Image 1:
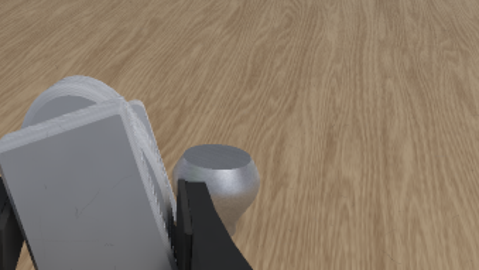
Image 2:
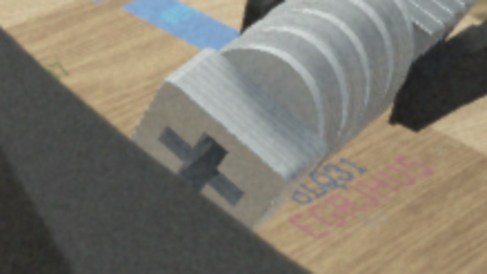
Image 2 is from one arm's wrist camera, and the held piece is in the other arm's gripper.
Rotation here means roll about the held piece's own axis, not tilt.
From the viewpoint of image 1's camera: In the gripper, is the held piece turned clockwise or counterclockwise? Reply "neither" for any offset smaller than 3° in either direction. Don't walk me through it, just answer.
counterclockwise

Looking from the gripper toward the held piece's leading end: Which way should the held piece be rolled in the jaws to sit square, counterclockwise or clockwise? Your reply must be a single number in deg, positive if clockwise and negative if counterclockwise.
20

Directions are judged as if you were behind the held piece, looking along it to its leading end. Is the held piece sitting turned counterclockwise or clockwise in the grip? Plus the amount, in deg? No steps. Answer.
20° counterclockwise

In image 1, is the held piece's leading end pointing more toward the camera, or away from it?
away
